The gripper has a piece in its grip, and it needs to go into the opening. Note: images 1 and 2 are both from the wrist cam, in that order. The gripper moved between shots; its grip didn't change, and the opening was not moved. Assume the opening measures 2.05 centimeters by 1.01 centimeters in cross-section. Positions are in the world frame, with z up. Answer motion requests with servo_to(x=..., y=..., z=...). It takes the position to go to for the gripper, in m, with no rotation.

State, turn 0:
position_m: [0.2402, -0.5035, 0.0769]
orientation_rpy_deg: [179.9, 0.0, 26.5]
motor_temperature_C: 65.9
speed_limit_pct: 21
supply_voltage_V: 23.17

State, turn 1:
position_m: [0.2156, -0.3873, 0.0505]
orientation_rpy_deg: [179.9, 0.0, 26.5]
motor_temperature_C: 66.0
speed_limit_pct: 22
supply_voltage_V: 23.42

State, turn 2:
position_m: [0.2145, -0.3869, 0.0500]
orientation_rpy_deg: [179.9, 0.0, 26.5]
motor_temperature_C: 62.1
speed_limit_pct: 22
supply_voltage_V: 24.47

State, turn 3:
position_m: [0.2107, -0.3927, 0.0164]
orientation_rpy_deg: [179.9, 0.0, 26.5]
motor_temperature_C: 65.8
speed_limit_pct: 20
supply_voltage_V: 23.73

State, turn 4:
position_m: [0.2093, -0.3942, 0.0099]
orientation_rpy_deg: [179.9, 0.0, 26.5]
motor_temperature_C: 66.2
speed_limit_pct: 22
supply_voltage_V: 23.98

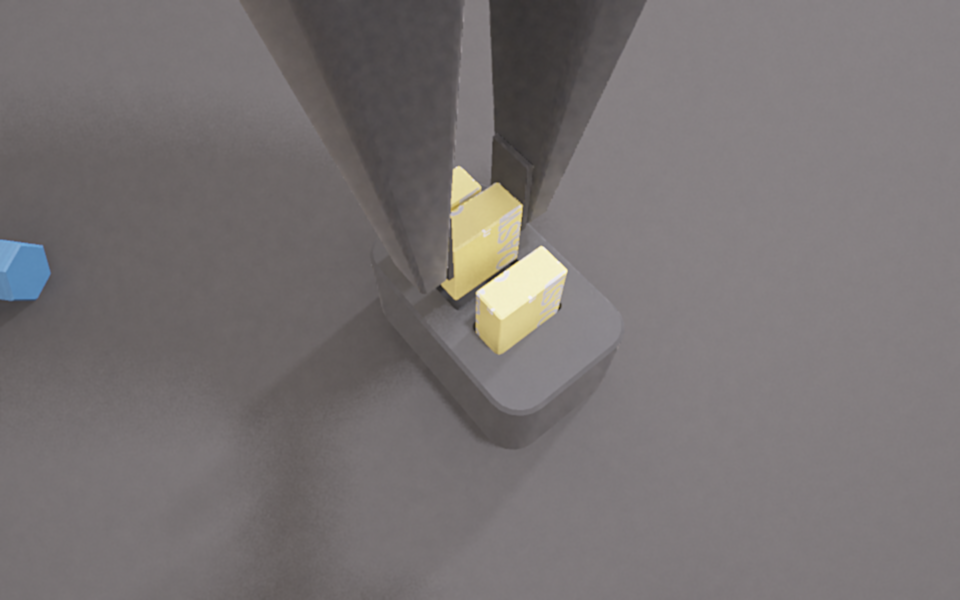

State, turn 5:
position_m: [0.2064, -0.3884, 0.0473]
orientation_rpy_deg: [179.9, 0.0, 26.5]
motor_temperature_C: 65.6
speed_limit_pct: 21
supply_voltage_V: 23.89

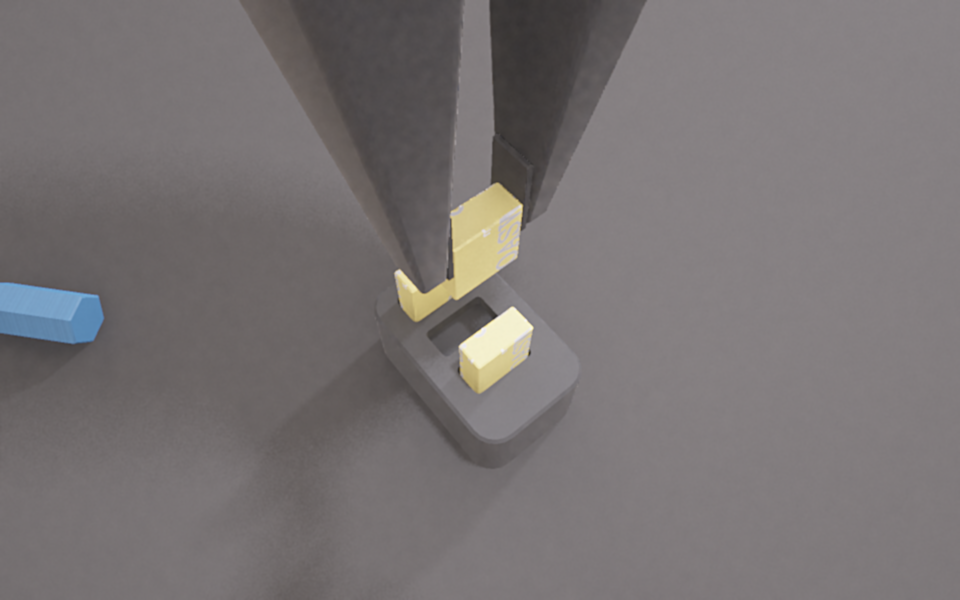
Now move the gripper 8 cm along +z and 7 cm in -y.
servo_to(x=0.2064, y=-0.4584, z=0.1273)
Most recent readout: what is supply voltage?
23.89 V
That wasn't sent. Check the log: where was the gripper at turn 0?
[0.2402, -0.5035, 0.0769]
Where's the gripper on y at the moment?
-0.3884
